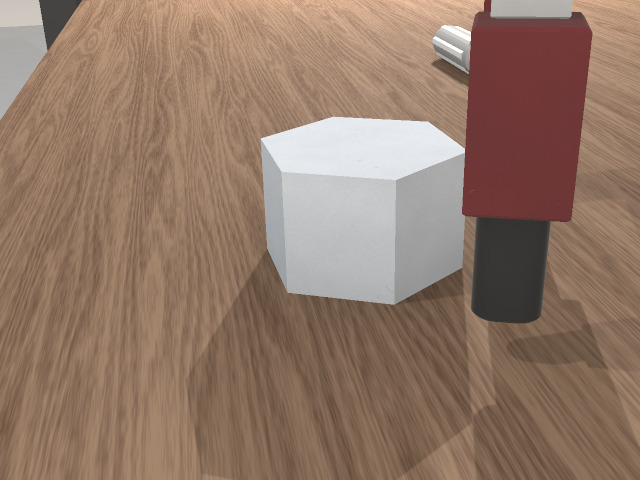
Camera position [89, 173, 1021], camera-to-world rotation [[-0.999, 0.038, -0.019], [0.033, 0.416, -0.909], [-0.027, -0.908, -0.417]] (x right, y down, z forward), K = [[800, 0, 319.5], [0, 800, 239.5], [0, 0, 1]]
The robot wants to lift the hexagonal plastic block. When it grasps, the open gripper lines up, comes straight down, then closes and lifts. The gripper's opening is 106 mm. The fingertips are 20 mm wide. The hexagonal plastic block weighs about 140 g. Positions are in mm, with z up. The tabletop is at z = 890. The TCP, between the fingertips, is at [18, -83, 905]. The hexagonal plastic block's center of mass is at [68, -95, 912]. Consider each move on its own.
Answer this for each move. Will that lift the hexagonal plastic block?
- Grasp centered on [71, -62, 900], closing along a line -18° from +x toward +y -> No
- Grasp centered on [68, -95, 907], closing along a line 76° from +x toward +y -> Yes
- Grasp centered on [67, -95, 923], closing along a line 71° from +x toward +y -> Yes
